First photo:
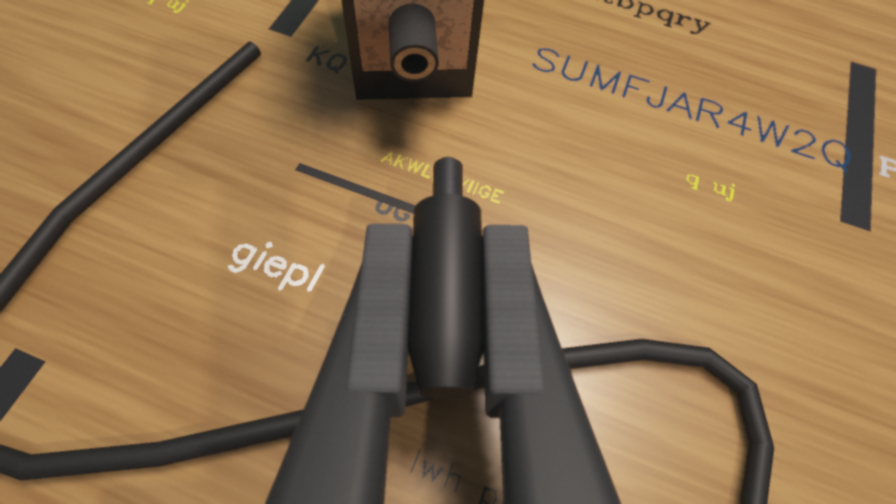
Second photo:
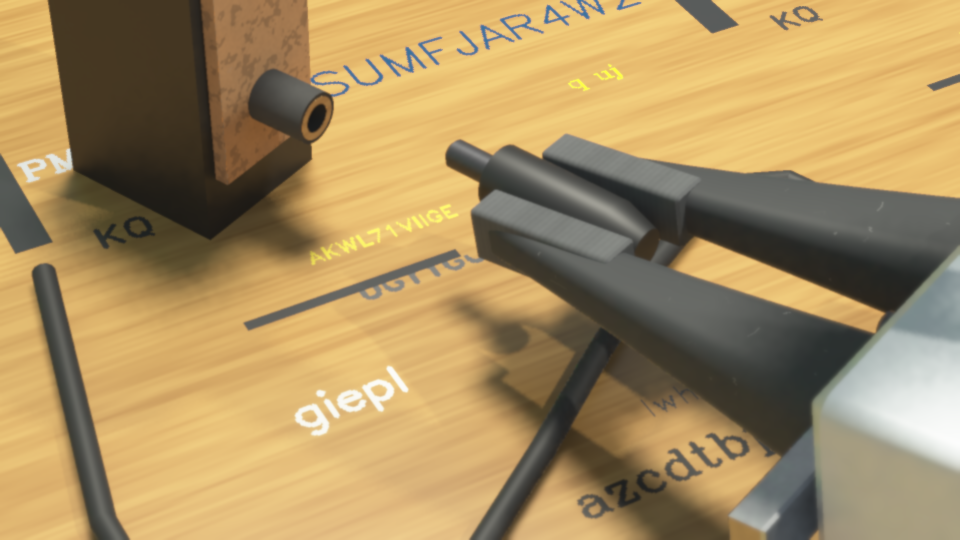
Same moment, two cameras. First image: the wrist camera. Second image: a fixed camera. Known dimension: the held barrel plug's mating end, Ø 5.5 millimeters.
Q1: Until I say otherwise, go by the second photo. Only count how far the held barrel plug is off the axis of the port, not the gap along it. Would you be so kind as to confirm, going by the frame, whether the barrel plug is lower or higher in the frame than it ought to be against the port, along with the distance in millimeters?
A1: Higher, 4.7 mm
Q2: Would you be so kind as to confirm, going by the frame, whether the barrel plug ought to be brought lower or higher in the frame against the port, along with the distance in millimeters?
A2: Lower, 4.7 mm
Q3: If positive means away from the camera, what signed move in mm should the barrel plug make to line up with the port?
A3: -2.4 mm
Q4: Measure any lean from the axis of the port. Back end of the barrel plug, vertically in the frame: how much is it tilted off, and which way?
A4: 2°, down
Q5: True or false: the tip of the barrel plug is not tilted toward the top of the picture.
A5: False
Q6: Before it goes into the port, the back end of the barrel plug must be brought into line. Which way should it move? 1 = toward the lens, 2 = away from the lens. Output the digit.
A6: 2
